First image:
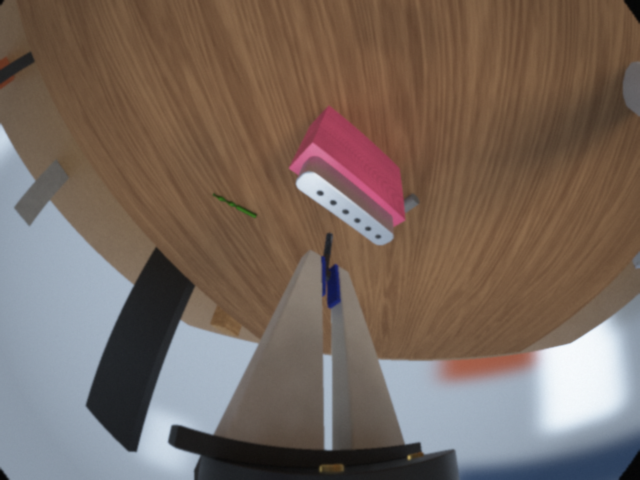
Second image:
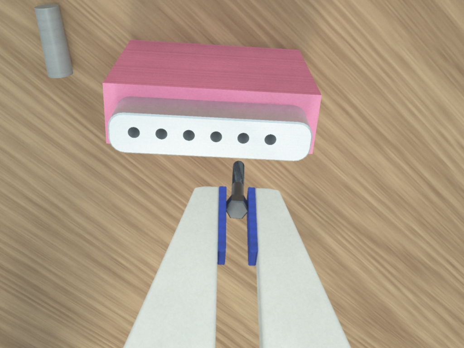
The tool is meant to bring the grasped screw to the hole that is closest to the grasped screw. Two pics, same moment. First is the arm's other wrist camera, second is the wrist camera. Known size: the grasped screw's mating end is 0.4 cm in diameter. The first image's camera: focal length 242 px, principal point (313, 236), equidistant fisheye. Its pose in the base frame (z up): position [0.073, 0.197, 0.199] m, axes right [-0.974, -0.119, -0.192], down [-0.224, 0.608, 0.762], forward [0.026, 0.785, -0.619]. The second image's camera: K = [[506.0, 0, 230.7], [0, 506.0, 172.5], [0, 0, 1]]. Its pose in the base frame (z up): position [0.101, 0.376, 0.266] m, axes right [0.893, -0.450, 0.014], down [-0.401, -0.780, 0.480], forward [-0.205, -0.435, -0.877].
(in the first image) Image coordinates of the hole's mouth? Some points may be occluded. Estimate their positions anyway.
(333, 202)
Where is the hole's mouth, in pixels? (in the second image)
(243, 138)
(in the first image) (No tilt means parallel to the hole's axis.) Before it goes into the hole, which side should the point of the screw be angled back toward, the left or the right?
It should be angled back toward the right.
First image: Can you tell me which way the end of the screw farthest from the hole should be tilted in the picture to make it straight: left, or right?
Left
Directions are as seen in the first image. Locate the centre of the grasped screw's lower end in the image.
(329, 234)
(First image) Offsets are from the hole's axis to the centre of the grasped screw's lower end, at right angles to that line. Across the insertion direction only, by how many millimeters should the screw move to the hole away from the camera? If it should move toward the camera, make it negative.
-2.0 mm
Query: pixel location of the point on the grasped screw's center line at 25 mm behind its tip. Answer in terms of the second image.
(237, 204)
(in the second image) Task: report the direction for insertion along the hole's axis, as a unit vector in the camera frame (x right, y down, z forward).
[-0.01, -0.48, 0.88]
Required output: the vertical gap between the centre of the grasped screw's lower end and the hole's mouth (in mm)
24.2 mm
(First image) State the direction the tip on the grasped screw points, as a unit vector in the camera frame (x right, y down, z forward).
[0.15, -0.78, 0.61]
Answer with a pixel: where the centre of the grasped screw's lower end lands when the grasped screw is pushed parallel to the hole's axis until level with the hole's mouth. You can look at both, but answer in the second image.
(237, 136)
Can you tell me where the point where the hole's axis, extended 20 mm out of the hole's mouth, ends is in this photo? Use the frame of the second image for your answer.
(245, 162)
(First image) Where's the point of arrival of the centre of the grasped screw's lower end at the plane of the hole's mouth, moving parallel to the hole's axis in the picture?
(335, 205)
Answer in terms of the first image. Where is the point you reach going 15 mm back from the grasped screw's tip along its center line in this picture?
(326, 256)
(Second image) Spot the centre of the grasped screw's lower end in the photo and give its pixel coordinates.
(238, 165)
